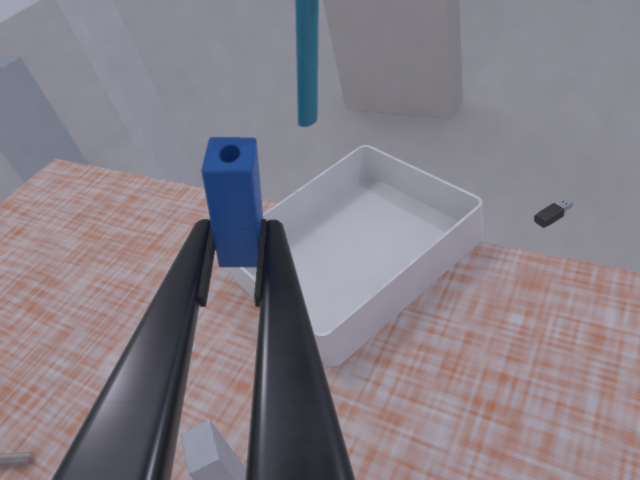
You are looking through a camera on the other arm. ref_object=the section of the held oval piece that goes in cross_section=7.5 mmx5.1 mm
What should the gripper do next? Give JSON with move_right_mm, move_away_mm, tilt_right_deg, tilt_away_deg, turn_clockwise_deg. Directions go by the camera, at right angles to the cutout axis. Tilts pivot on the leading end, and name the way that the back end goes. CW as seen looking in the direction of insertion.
{"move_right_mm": -22.4, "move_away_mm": -12.2, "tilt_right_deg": 0, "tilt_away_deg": 0, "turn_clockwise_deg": -31}
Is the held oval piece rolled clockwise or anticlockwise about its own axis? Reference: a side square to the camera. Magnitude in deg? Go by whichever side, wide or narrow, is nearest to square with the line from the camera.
clockwise, 31.4°
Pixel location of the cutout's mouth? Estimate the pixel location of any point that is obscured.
[229, 153]
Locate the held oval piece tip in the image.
[307, 120]
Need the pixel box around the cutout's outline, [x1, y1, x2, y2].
[219, 144, 240, 162]
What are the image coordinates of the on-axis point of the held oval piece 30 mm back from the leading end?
[307, 16]
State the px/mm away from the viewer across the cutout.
2.2
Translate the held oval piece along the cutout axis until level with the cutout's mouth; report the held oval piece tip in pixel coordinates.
[307, 124]
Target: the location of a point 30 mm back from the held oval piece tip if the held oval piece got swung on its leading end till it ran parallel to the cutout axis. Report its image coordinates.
[307, 16]
